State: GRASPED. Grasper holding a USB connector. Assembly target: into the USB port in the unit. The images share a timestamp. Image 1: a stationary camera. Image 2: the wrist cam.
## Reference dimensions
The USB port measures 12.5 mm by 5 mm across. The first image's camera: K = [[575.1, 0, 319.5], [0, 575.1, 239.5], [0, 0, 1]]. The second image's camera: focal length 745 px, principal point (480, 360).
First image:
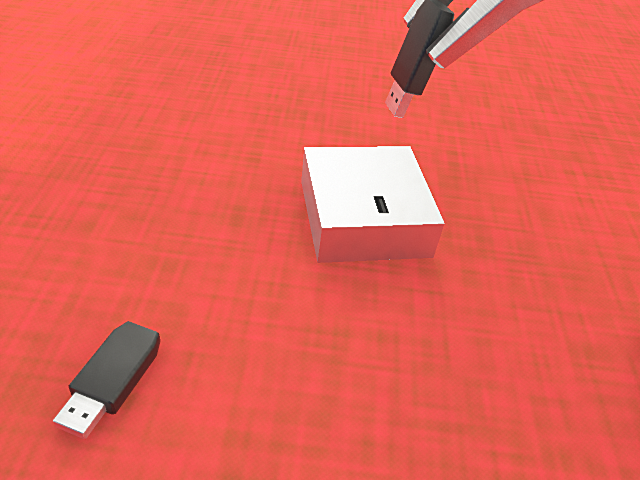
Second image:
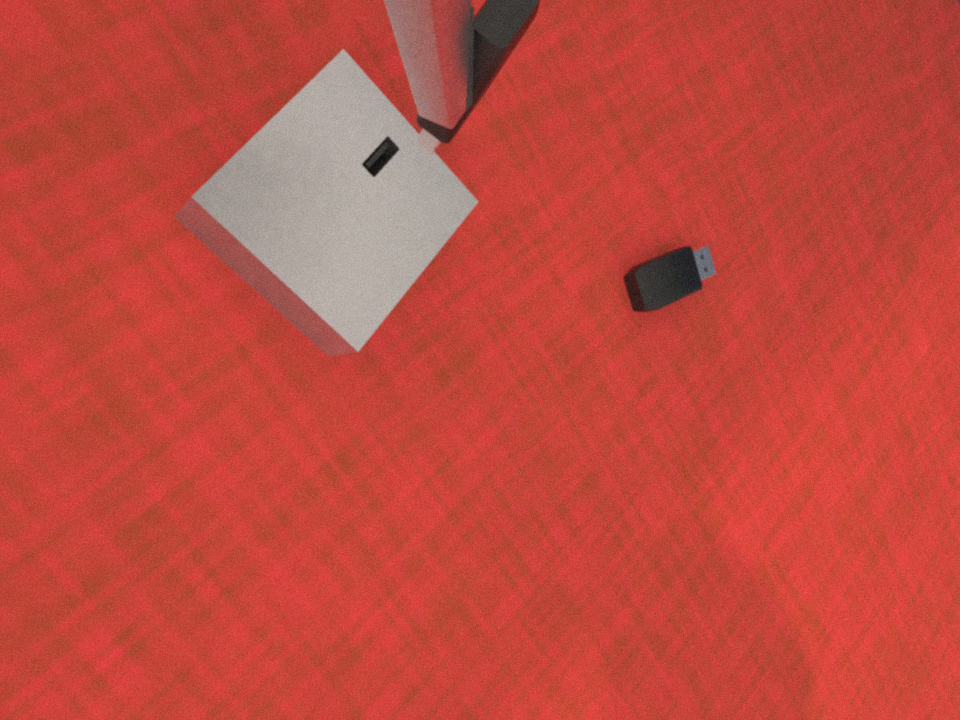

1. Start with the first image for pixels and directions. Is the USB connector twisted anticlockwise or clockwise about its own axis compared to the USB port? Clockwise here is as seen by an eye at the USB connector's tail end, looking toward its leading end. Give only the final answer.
anticlockwise
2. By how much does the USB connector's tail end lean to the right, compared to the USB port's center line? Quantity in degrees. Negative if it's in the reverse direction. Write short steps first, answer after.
Leading end at (393, 110)
30 mm back along its center line: (423, 42)
If it were straight, that would be at (407, 42)
The difference has a component of 16.0 px to the right
At about 2.58 px/mm, that's 16.0 / 2.58 = 6.2 mm
Its tail end leans asin(6.2 / 30) = 12° that way, so its leading end points to the left
So: 12
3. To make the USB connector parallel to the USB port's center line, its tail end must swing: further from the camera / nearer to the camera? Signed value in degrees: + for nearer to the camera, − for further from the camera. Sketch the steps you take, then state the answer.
If it were straight, the USB connector would be seen about 60° from end-on
It's seen about 70° from end-on
Its tail end leans 70 - 60 = 10° further from the camera, so its leading end points nearer to the camera
So: 10
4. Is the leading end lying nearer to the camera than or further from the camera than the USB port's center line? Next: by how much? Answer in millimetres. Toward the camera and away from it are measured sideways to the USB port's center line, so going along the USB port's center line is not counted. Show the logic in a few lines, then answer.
The first image: leading end at (393, 110), USB port at (381, 204)
The second image: leading end at (437, 129), USB port at (380, 156)
Let g be the gap along the axis, d the offset away from the first image's camera, and s the offset to the right in the first image
s ≈ -3.1 mm
In the first image it looks 39.8 mm out along the axis: 0.78 g + 0.63 d = 39.8
In the second image it looks 13.9 mm out along the axis: 0.51 g - 0.85 d + 0.12 s = 13.9
Solving: g = 43.5 mm, d = 9.3 mm
So: 9.3 mm further
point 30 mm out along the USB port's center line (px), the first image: (392, 150)
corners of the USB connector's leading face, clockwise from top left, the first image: (384, 102), (393, 104), (403, 118), (393, 116)
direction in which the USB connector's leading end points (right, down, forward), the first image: [-0.32, 0.76, 0.57]
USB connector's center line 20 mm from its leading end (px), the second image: (463, 84)
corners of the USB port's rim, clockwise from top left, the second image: (387, 135), (400, 149), (374, 178), (361, 164)
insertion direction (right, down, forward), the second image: [-0.54, 0.05, 0.84]
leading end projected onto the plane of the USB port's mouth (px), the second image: (358, 178)
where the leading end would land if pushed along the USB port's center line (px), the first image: (377, 191)
